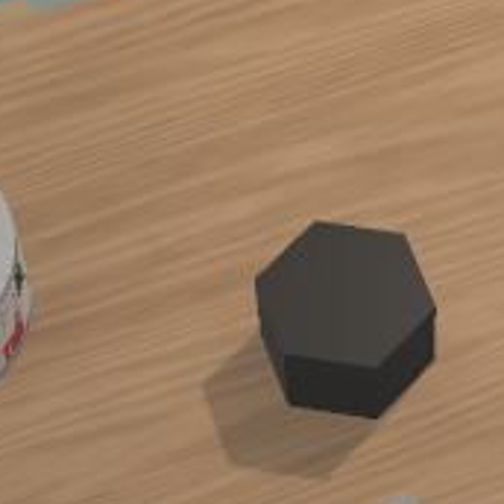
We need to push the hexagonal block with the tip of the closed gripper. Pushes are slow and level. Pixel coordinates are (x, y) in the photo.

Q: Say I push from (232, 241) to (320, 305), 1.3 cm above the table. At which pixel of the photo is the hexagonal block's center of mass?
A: (346, 320)

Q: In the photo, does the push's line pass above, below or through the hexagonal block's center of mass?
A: Through it

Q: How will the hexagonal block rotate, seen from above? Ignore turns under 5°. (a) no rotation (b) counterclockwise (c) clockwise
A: a
